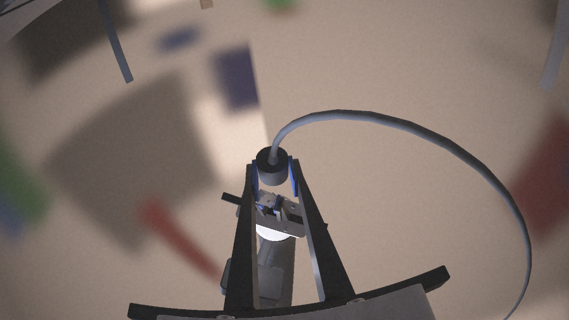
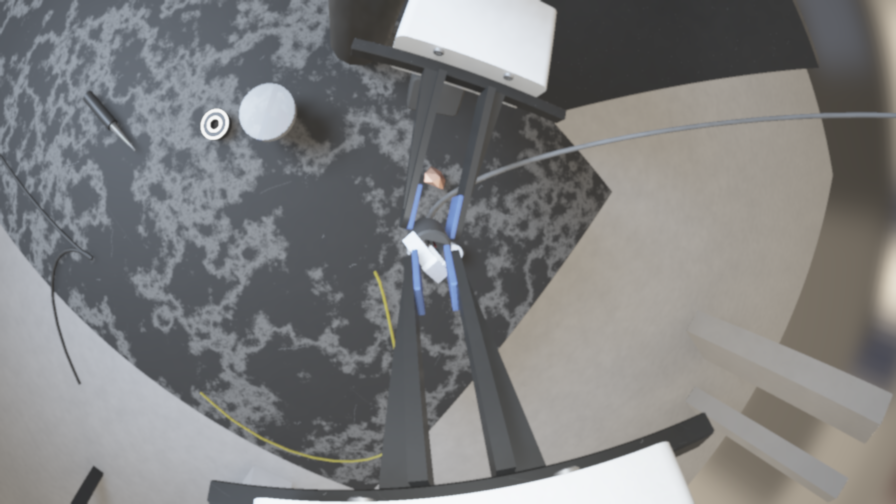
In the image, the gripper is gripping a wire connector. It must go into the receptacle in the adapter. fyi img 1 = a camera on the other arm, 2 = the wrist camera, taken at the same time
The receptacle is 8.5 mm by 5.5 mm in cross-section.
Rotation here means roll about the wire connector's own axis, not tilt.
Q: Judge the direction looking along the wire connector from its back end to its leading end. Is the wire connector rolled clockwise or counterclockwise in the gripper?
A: counterclockwise

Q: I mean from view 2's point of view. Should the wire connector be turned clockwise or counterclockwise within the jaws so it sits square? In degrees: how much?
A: clockwise, 26°

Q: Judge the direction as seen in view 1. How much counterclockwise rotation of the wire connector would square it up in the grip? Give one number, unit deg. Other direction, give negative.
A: 26
